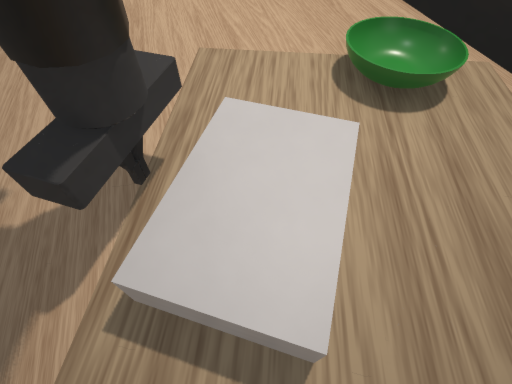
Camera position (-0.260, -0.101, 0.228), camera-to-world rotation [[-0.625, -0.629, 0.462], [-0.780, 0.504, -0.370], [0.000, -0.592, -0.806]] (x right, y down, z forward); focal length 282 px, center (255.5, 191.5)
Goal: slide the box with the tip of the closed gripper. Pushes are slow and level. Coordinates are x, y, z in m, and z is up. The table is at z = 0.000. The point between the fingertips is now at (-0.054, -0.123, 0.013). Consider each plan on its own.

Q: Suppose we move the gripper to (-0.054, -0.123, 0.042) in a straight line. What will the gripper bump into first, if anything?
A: Nothing

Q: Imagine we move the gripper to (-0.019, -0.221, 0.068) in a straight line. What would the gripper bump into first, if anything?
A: Nothing

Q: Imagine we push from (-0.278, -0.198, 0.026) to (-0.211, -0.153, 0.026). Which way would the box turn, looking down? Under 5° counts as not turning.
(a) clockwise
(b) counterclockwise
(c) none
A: a

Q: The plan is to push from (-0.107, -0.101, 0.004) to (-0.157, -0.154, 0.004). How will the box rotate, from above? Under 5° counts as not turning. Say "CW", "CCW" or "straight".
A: CCW

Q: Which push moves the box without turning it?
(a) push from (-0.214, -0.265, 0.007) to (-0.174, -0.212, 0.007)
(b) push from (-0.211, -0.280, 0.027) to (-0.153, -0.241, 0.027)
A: (a)

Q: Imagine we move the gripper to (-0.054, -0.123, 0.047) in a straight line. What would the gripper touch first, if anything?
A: Nothing
